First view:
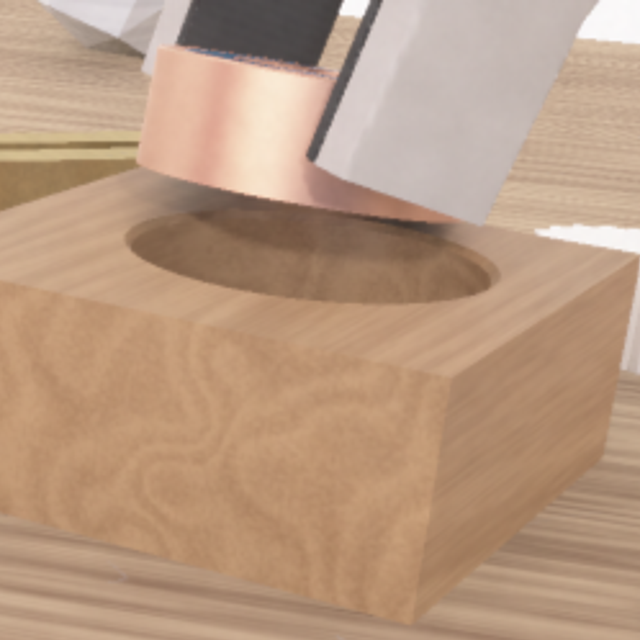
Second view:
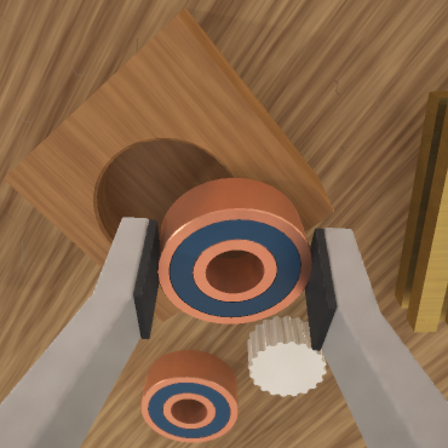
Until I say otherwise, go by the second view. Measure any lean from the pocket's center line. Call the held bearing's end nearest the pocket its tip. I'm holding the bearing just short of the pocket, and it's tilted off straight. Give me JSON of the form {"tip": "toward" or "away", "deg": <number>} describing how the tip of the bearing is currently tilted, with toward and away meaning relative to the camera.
{"tip": "toward", "deg": 7}
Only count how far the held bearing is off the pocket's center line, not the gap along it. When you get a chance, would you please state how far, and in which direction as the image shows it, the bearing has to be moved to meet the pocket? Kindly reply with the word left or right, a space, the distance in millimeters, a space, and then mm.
left 19 mm
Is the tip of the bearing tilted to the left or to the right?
The tip is tilted to the left.
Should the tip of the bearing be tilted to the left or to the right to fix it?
The tip should be tilted to the right.
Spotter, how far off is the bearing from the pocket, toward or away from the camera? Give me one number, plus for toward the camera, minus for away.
-6 mm
